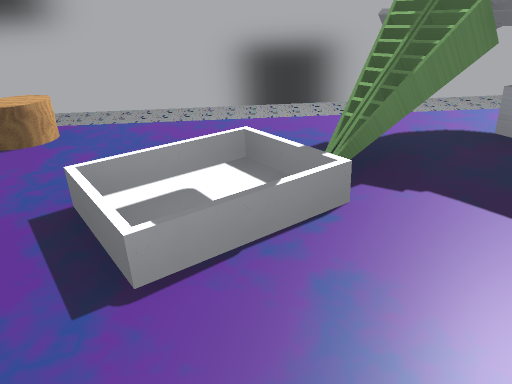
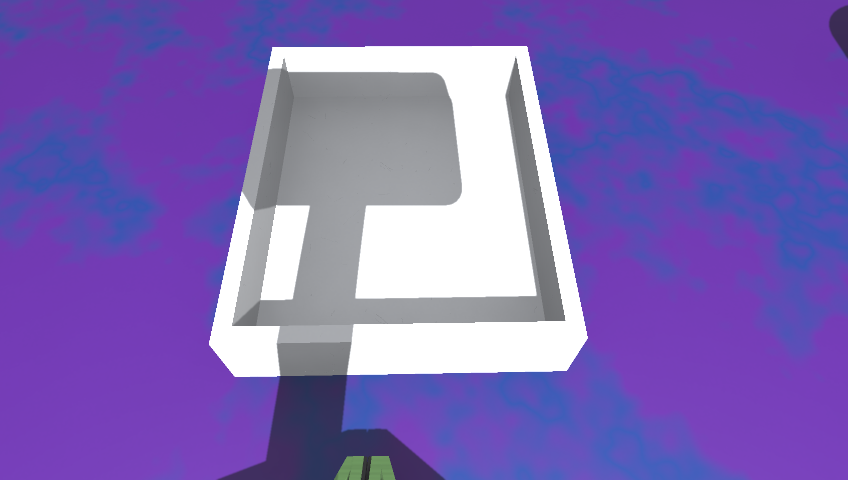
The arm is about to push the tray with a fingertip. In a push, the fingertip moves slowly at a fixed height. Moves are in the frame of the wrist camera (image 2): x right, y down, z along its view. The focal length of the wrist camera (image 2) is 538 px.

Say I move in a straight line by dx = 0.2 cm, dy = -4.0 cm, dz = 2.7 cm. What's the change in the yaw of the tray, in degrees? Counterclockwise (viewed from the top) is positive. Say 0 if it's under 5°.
0
